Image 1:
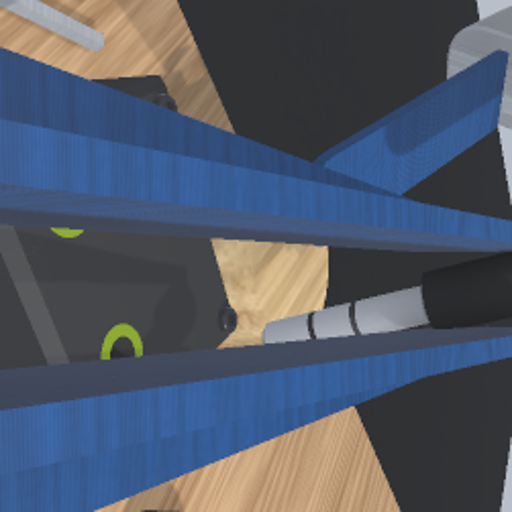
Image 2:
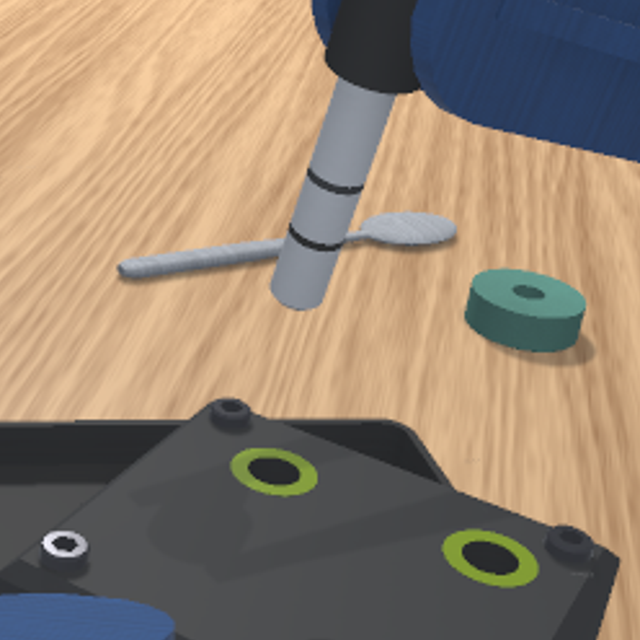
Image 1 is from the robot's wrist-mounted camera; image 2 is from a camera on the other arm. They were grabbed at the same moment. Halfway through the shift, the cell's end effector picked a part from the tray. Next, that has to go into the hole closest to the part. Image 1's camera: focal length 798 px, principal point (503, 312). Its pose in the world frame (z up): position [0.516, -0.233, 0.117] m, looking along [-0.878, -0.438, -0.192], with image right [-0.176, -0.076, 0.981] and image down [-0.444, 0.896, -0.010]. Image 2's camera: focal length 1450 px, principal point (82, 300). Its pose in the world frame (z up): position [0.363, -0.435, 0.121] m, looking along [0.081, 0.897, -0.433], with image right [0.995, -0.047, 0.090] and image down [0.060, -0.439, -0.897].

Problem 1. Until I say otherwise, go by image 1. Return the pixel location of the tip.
(268, 340)

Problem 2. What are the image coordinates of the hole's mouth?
(122, 355)

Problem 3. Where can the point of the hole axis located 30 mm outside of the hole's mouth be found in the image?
(282, 355)

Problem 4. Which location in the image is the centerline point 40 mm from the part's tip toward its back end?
(490, 289)

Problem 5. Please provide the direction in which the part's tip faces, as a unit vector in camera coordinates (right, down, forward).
[-0.96, 0.22, 0.19]

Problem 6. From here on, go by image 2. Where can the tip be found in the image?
(293, 298)

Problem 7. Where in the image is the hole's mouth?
(274, 471)

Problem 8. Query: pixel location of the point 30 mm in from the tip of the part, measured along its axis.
(373, 68)

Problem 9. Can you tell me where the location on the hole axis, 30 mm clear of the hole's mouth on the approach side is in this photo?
(312, 252)

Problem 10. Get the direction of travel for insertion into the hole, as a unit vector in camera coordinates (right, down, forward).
[-0.09, 0.90, 0.43]

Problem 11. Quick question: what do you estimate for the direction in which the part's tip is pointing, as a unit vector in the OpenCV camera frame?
[-0.19, 0.79, 0.58]

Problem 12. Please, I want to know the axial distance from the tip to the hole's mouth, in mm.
25.6 mm

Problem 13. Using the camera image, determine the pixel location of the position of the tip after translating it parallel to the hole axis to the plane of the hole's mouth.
(262, 486)

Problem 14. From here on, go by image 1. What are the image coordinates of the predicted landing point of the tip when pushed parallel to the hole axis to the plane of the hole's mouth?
(135, 341)

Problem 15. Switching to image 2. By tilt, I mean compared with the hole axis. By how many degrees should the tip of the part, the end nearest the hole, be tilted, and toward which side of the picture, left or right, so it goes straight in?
8° to the right

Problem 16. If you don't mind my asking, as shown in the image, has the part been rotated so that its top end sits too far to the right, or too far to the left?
Its top end sits 8° too far to the right.

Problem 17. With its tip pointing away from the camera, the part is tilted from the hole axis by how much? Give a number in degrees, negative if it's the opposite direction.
9

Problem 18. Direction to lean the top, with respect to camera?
Away from the camera.

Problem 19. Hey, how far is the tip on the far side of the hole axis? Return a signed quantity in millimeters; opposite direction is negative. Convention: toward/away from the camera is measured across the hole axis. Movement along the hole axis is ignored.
-4.0

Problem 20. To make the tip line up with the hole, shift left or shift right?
Right

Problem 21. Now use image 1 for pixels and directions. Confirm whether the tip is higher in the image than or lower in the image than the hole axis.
Higher

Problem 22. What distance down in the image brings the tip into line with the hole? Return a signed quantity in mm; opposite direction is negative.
2.4
